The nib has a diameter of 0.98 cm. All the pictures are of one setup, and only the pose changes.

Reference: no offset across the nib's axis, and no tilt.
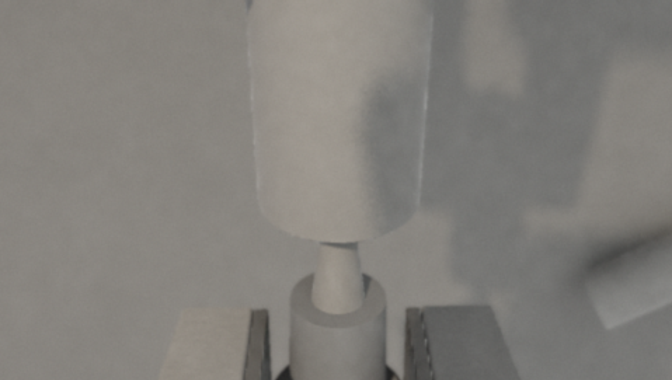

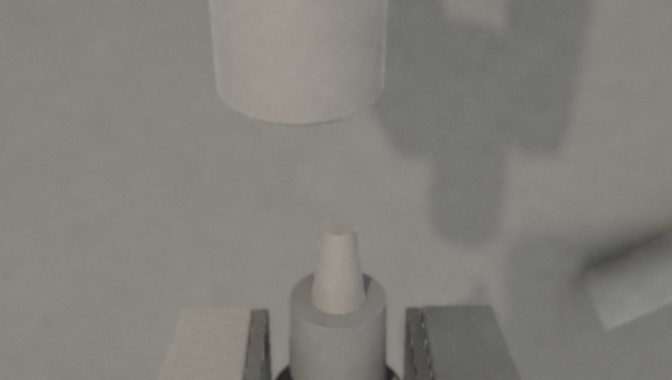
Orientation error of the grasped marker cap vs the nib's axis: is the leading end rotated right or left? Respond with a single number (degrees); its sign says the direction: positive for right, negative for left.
0
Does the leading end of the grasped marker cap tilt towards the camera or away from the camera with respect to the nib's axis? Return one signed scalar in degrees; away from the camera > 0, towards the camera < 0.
2
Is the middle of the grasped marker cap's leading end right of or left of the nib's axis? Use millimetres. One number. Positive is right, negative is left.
-3.0
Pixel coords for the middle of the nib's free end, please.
(338, 225)
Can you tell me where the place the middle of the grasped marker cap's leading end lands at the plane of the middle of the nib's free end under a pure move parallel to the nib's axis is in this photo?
(303, 200)

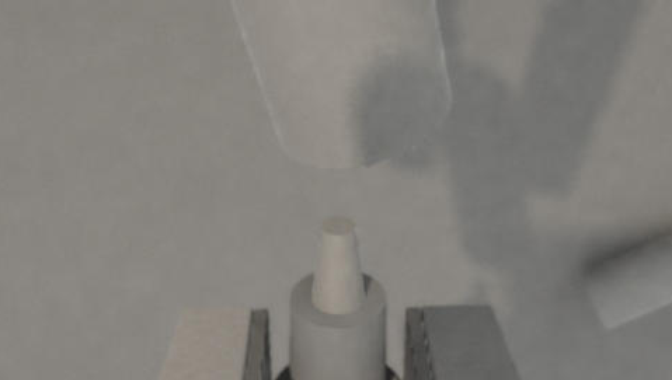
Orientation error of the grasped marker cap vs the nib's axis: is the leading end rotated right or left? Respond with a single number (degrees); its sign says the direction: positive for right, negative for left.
14
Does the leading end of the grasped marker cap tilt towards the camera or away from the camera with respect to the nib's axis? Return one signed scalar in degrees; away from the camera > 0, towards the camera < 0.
6
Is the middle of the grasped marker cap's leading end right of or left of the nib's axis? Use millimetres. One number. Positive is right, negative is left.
2.0
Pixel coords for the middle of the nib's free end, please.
(338, 225)
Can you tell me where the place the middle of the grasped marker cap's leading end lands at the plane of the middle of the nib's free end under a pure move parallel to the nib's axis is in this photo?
(361, 234)

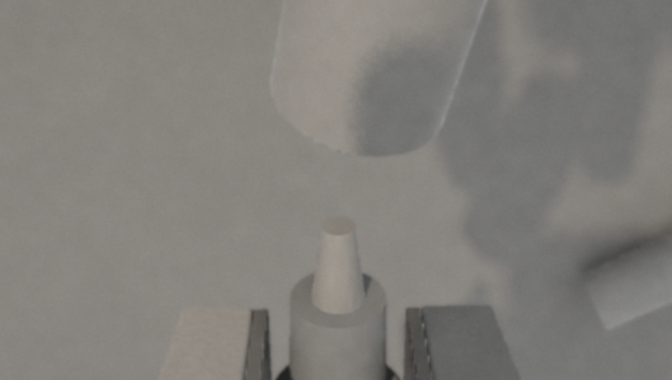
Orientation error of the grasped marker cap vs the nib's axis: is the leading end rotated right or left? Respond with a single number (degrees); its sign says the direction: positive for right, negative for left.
-11
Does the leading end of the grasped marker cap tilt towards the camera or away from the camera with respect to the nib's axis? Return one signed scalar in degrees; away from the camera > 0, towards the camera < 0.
11
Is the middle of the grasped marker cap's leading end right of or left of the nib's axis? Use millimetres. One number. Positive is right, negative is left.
1.4
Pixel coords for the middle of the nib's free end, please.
(338, 225)
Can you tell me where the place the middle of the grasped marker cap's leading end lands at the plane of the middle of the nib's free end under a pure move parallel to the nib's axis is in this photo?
(355, 232)

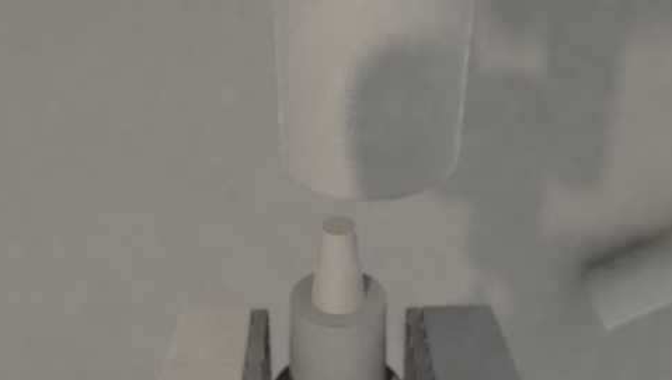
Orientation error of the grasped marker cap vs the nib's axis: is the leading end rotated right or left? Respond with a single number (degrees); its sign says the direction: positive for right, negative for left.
0
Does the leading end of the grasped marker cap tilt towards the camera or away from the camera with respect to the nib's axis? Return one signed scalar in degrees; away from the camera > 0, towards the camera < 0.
0
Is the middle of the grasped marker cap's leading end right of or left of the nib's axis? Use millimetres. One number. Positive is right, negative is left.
2.4
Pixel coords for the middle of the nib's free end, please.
(338, 225)
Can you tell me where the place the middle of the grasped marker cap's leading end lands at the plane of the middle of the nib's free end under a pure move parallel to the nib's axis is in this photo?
(366, 247)
